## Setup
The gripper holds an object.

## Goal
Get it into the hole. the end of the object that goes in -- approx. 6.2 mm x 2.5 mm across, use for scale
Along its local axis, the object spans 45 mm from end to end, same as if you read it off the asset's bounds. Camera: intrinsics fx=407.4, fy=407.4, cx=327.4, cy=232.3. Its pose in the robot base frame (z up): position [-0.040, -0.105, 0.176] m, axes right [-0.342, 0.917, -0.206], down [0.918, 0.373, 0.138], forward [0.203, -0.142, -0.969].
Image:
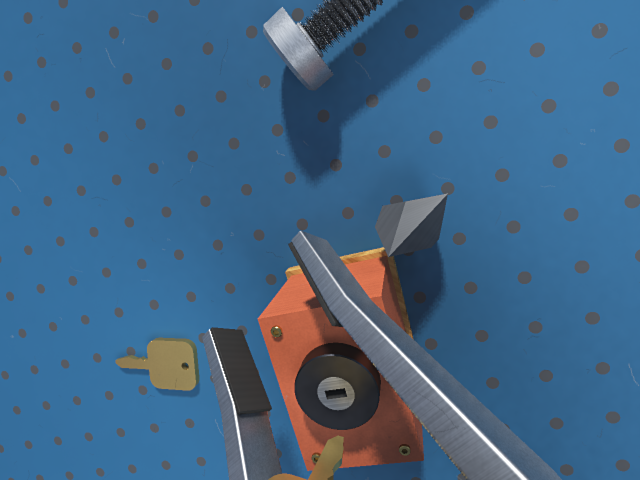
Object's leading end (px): (340, 439)
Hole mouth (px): (335, 393)
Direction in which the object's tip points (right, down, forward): [0.34, -0.19, 0.92]
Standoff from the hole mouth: 8.7 mm
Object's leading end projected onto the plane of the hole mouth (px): (344, 420)

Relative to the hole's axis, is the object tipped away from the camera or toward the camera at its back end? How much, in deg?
Toward, 1°

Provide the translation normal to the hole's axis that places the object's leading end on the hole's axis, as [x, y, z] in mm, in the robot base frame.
[-8.2, -6.0, 1.1]

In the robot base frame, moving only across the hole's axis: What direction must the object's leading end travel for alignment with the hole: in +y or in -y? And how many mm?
-y, 6.0 mm

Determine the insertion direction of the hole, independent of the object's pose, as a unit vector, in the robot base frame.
[-0.09, -0.06, -0.99]

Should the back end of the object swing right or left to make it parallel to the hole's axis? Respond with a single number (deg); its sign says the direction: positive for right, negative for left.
10

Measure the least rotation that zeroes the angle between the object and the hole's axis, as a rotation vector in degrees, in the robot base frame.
[-10, -1, 1]

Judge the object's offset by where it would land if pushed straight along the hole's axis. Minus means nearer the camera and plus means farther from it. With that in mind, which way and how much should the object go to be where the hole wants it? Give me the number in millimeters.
-9.0 mm

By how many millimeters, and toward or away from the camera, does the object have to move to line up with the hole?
9.0 mm toward the camera.

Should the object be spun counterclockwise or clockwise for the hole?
Counterclockwise

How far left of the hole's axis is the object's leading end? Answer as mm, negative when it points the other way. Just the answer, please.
-4.7

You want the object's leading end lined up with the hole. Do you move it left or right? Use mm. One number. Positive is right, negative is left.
-4.7
